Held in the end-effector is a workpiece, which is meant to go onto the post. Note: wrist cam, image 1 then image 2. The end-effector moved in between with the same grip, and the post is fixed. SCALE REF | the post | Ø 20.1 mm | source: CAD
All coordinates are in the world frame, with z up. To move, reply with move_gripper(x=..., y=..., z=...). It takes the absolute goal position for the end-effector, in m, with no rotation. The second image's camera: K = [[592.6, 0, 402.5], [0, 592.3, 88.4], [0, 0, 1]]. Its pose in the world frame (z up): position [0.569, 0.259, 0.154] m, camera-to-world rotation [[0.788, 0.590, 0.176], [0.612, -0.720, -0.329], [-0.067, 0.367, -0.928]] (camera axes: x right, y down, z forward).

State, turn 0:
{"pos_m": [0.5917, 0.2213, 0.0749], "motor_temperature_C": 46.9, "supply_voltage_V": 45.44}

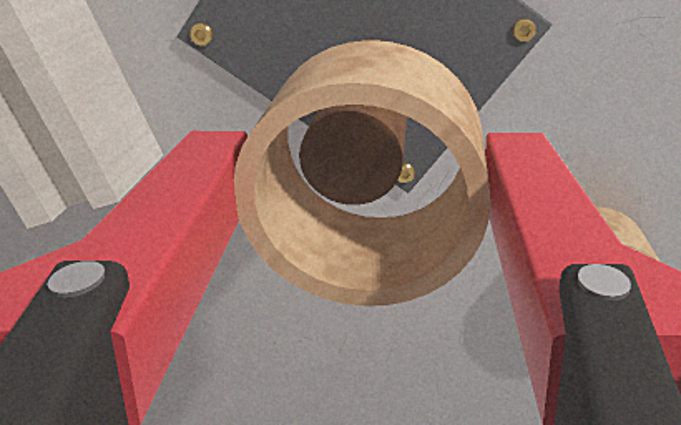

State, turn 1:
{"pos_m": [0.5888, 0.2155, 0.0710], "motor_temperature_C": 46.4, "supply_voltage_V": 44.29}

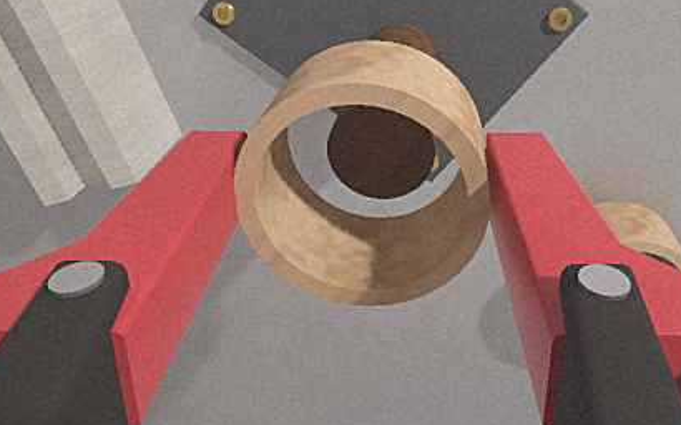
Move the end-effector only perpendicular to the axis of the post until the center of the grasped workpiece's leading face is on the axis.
move_gripper(x=0.5918, y=0.2122, z=0.0710)

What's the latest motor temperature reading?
46.4 C

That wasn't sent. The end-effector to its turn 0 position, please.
move_gripper(x=0.5917, y=0.2213, z=0.0749)
